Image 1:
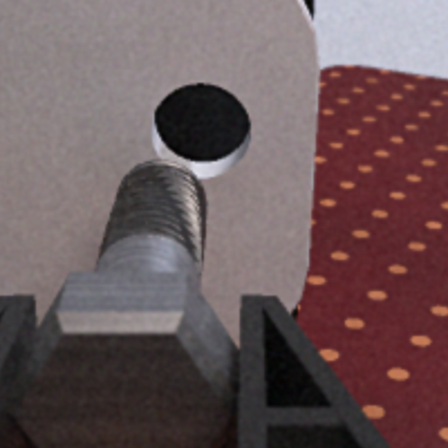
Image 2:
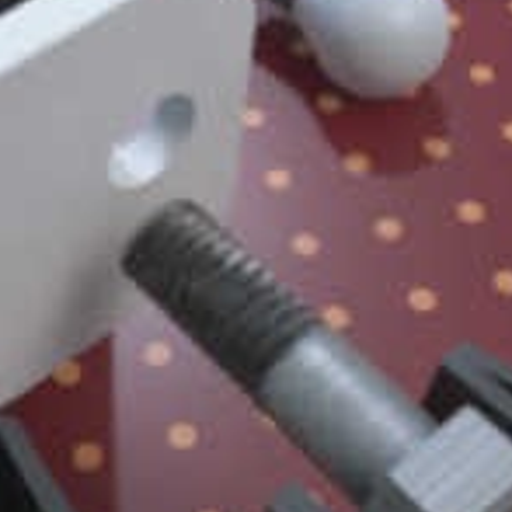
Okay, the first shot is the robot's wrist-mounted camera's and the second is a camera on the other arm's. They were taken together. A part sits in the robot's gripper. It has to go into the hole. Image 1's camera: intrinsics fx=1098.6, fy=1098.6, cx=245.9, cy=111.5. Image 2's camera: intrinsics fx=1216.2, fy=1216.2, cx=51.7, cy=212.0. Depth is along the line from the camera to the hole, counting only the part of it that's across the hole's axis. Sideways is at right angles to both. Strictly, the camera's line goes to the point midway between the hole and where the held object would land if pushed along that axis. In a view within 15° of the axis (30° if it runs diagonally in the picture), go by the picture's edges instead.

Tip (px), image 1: (162, 201)
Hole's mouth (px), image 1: (201, 131)
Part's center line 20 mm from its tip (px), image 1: (149, 271)
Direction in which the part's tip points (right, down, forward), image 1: [0.00, -0.31, 0.95]
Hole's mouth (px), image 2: (152, 141)
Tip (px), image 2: (156, 235)
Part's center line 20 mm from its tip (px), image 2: (278, 351)
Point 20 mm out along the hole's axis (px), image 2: (274, 252)
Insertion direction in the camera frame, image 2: [-0.61, -0.62, 0.50]
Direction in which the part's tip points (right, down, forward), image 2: [-0.61, -0.62, 0.50]
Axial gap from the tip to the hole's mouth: 6.4 mm
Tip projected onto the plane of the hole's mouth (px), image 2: (121, 201)
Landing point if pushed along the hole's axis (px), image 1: (165, 182)
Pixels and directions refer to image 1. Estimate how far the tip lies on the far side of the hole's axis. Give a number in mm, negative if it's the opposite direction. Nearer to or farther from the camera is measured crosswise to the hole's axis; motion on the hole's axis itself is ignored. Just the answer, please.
+8.0
